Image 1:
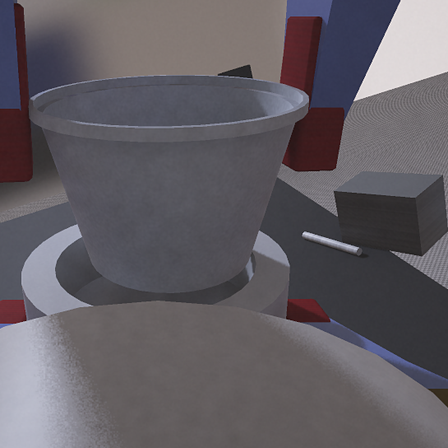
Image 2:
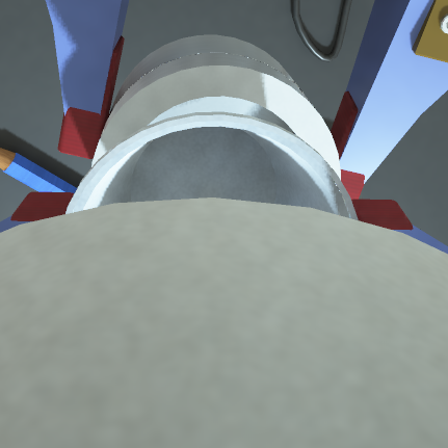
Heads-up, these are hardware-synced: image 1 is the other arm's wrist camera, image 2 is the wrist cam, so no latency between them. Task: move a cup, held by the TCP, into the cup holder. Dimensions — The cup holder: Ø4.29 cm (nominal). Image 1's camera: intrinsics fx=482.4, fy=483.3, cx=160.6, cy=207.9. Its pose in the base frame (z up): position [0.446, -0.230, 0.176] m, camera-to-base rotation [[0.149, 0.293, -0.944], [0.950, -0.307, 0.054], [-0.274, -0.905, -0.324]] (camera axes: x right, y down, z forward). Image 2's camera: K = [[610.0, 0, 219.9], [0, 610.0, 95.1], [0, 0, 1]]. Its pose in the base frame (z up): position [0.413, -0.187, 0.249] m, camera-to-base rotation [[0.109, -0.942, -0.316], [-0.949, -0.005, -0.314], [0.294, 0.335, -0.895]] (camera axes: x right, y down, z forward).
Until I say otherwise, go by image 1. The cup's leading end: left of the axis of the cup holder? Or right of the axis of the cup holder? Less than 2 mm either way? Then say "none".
Right

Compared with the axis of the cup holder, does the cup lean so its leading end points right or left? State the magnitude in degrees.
0°

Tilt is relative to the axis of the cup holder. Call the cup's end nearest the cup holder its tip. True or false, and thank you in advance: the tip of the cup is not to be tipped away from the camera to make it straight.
True

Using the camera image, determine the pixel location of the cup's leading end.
(169, 248)

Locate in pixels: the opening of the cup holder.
(155, 258)

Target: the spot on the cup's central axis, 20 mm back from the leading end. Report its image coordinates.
(168, 159)

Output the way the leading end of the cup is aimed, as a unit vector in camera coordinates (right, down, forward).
[0.02, 0.92, 0.40]

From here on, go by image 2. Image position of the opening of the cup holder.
(217, 188)

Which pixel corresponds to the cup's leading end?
(203, 189)

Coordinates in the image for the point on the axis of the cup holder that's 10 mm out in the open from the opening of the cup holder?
(219, 207)

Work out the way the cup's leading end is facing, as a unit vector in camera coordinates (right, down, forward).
[-0.07, -0.22, 0.97]

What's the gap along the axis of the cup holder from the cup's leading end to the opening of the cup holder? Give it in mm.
2 mm

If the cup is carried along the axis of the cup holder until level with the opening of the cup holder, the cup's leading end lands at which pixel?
(203, 185)

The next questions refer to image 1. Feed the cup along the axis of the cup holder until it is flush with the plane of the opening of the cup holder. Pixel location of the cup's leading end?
(169, 257)

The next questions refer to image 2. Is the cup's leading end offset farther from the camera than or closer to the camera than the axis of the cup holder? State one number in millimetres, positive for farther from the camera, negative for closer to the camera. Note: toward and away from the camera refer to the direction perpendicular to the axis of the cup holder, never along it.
-1

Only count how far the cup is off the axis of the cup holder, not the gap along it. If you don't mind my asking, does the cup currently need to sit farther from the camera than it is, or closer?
farther
